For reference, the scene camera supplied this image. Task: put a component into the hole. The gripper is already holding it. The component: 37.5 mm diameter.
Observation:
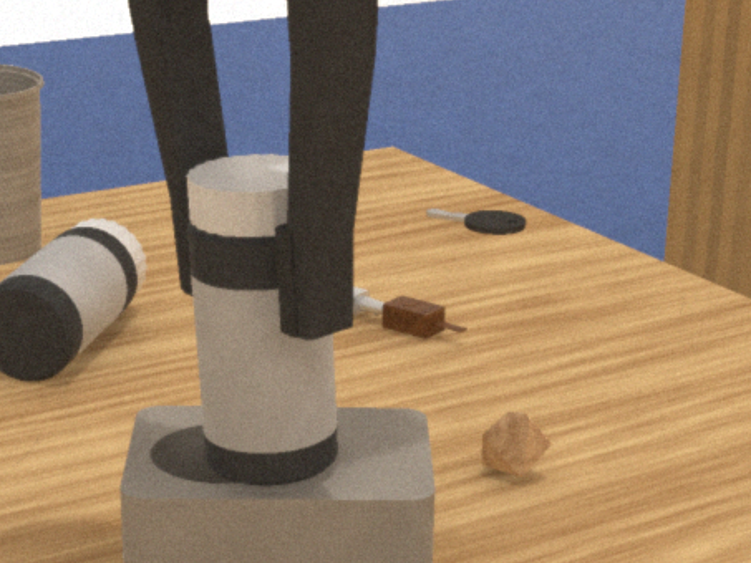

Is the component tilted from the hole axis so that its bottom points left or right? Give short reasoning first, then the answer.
Bottom at x=272, y=460
50 mm back along its center line: x=262, y=294
If it were straight, that would be at x=271, y=293
The difference has a component of 9.3 px left
At about 3.68 px/mm, that's 9.3 / 3.68 = 2.5 mm
Its tail end leans asin(2.5 / 50) = 3° that way, so its bottom points right
So: Right

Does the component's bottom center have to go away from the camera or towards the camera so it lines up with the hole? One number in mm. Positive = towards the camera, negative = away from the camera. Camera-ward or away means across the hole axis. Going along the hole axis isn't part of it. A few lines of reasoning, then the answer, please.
Bottom at x=272, y=460, hole at x=225, y=452
Gap along the axis ≈ 1.5 mm
Pushed straight in, it lands at x=272, y=465
Its miss has a component of 13.3 px towards the camera
Scale that way ≈ 1.42 px/mm
Offset = 13.3 / 1.42 = 9.4 mm
So: -9.4

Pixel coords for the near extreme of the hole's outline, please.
x=225, y=483

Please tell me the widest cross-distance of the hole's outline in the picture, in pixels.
151 px

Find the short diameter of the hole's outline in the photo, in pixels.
60 px

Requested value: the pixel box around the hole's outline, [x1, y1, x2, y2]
[150, 423, 300, 483]

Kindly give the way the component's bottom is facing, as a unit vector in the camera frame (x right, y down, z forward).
[0.01, 0.90, 0.44]

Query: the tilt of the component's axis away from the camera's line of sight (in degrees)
66 degrees
